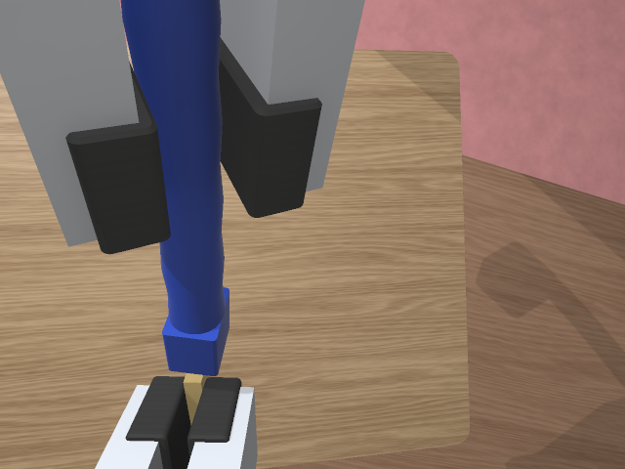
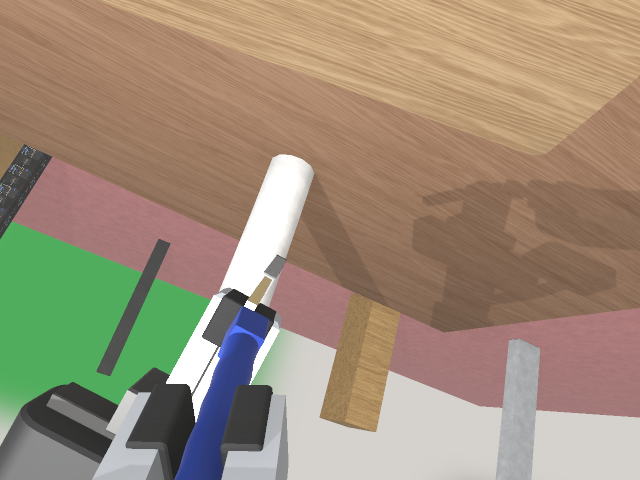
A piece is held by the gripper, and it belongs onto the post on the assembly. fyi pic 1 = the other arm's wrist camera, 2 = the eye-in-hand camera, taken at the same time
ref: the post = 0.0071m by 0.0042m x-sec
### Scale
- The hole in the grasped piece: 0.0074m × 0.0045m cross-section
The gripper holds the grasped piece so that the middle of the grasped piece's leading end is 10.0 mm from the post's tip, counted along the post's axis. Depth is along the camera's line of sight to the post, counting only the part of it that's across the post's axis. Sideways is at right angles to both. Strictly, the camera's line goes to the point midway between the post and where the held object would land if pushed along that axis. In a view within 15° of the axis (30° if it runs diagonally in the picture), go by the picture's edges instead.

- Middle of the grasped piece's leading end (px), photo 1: (200, 347)
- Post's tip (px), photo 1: (195, 371)
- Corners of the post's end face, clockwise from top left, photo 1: (190, 360), (207, 360), (201, 382), (183, 382)
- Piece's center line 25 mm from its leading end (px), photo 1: (194, 274)
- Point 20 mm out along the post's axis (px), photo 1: (185, 306)
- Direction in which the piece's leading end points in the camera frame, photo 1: [-0.12, 0.73, 0.67]
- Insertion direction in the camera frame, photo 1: [-0.01, 0.87, 0.49]
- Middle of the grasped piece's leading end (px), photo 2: (247, 326)
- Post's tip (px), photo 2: (247, 311)
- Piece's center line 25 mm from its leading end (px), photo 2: (234, 368)
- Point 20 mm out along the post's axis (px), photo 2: (238, 325)
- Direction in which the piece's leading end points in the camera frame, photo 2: [0.01, -0.32, 0.95]
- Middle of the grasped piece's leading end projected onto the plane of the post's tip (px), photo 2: (251, 319)
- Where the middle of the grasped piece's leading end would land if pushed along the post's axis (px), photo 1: (205, 378)
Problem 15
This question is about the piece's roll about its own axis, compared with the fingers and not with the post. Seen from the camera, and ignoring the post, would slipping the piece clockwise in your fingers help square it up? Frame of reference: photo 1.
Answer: No
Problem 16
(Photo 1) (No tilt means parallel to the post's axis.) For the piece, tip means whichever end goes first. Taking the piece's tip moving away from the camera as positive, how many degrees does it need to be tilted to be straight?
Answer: -14°
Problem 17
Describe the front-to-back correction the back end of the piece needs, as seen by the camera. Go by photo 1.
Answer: Leaning away from the camera
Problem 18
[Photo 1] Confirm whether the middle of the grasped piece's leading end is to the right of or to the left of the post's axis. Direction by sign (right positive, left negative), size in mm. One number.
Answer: 2
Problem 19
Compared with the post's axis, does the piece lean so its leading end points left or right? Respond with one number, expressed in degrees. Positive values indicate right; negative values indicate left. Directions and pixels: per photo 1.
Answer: -2
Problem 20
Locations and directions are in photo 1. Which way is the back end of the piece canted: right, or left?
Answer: It's canted right.
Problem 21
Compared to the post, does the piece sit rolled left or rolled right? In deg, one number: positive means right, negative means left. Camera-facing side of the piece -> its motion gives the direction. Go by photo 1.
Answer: -2
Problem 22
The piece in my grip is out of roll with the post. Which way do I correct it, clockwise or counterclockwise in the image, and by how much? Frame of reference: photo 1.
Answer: Counterclockwise, by 2°.
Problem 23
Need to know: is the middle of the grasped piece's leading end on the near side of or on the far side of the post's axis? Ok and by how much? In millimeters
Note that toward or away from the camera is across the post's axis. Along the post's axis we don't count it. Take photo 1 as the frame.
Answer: 3 mm to the near side
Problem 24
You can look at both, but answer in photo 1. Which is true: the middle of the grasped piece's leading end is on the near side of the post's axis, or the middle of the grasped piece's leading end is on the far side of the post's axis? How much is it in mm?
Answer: 3 mm to the near side
